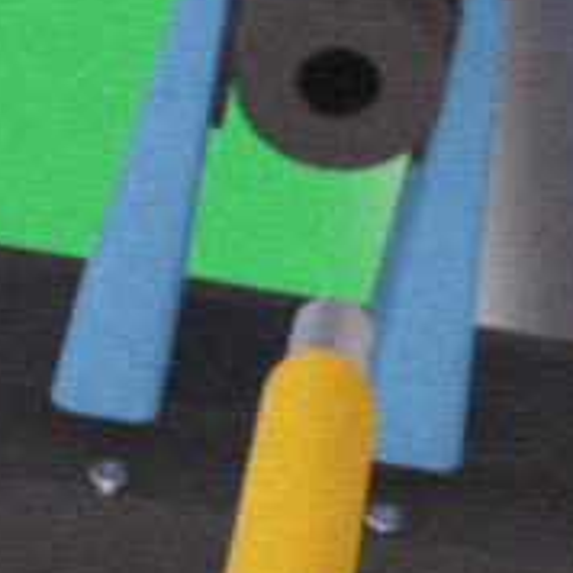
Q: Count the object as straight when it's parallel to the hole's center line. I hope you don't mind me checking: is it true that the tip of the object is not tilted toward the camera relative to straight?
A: Yes

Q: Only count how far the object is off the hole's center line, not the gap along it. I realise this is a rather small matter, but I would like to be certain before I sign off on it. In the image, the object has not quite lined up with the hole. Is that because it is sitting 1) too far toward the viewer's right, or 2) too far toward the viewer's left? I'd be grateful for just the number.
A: 1

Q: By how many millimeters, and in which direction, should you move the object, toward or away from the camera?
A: 10 mm toward the camera

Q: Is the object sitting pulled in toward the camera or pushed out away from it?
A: Pushed out away from the camera, 10 mm.

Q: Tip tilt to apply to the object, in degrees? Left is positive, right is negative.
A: +3°

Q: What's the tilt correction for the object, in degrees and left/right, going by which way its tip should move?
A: 3° left

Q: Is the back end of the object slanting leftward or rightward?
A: It slants leftward.
